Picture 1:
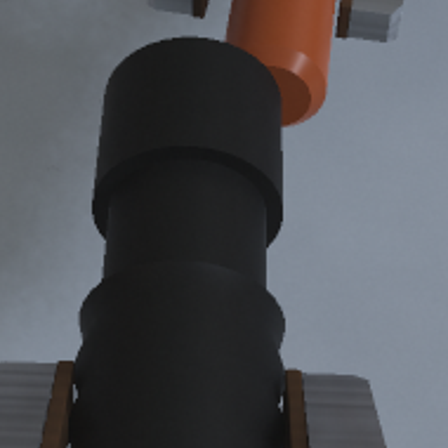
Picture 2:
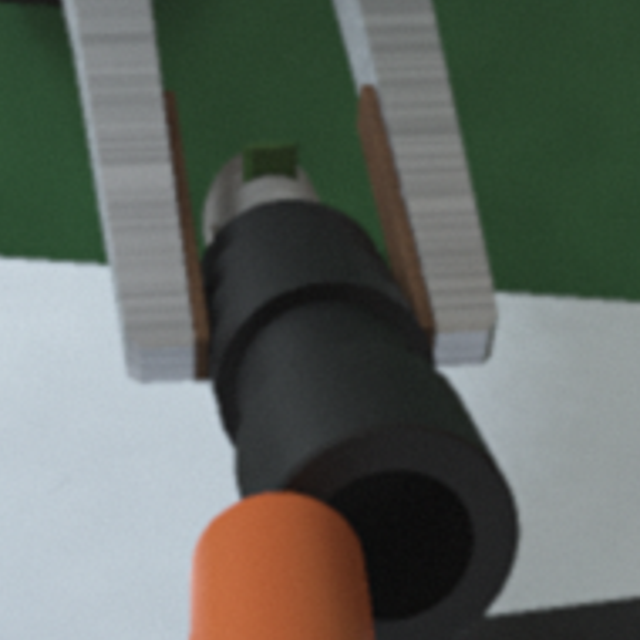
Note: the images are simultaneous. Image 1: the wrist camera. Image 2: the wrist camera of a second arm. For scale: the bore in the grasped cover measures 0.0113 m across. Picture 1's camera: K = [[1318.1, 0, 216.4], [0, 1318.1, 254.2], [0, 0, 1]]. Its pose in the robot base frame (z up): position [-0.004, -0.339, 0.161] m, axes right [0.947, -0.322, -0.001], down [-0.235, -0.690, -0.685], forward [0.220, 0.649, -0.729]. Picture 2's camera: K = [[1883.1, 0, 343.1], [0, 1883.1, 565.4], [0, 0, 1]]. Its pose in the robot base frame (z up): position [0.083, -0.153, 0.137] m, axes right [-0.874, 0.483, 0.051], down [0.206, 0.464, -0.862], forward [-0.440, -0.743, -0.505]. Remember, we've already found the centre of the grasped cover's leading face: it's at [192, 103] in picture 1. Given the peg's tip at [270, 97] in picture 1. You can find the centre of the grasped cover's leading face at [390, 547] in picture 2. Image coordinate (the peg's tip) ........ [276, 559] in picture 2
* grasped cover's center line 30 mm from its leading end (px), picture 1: [180, 349]
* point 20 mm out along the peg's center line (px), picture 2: [269, 431]
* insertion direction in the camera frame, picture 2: [0.06, 0.48, -0.88]
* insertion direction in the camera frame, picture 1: [0.12, -0.75, 0.65]
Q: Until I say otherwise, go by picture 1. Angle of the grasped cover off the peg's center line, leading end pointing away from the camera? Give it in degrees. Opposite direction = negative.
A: 0
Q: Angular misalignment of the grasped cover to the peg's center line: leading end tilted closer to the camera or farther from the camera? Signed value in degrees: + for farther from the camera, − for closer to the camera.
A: 0
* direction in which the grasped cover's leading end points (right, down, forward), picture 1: [0.02, -0.76, 0.64]
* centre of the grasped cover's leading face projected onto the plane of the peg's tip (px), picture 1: [195, 91]
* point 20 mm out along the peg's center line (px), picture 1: [249, 247]
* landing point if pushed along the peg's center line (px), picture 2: [392, 560]
